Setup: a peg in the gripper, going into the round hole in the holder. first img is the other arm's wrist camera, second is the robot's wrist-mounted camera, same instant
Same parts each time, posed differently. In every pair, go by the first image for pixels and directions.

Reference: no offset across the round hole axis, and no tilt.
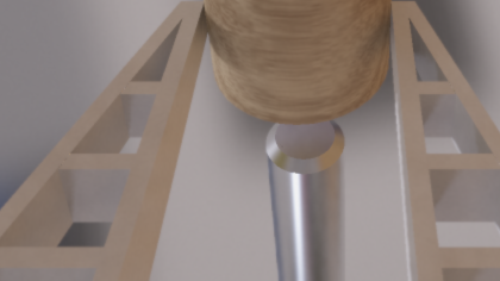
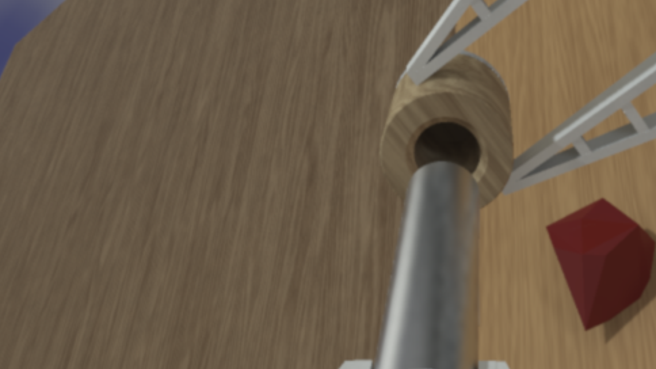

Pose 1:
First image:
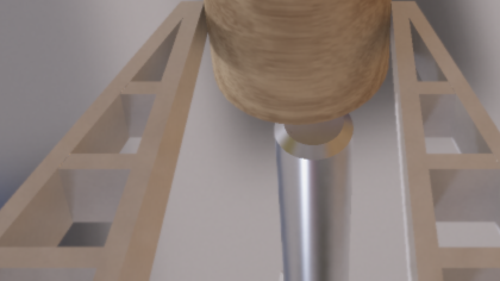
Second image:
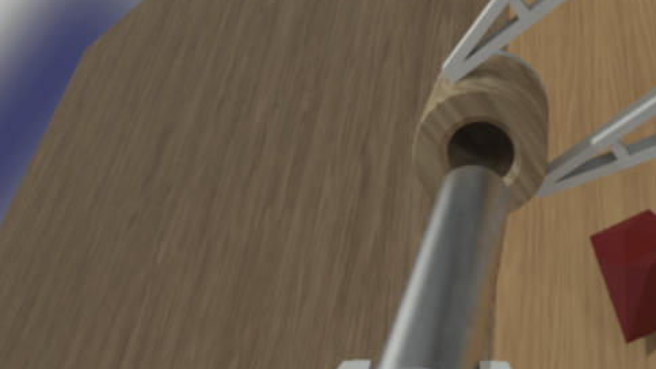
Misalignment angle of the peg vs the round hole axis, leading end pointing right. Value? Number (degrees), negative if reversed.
0.8

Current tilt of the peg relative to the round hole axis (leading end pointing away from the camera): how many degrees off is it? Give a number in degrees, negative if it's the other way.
-1.4

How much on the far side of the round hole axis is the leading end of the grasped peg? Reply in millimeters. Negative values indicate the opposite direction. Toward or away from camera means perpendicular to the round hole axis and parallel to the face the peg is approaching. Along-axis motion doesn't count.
1.2

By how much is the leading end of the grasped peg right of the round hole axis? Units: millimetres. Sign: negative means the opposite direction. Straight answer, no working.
1.9
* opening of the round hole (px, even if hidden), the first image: (301, 59)
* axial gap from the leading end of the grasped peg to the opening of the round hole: 18.5 mm
